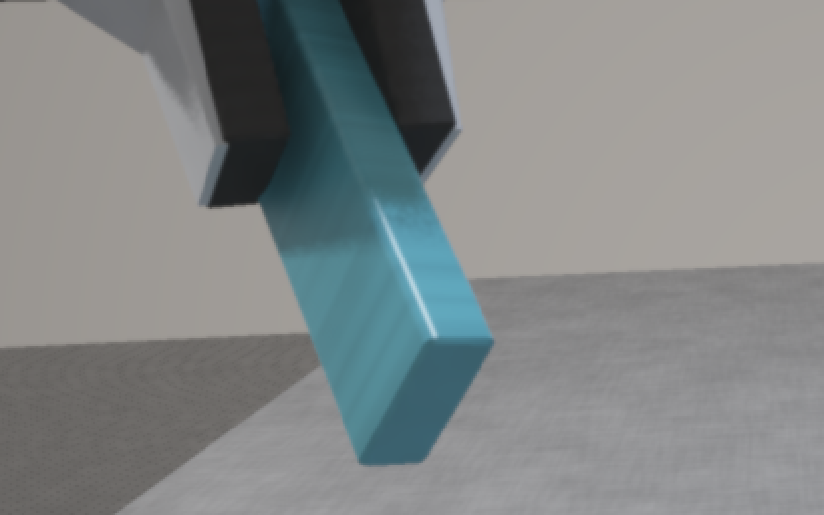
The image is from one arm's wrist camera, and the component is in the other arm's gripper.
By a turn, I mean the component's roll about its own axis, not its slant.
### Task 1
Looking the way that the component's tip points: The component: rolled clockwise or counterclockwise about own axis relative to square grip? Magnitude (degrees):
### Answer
15° counterclockwise
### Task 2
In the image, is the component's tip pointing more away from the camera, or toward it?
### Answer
toward
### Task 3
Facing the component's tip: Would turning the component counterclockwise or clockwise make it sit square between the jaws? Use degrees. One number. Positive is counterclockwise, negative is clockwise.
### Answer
15
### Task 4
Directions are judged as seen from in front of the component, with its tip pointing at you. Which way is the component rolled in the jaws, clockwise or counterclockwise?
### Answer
clockwise
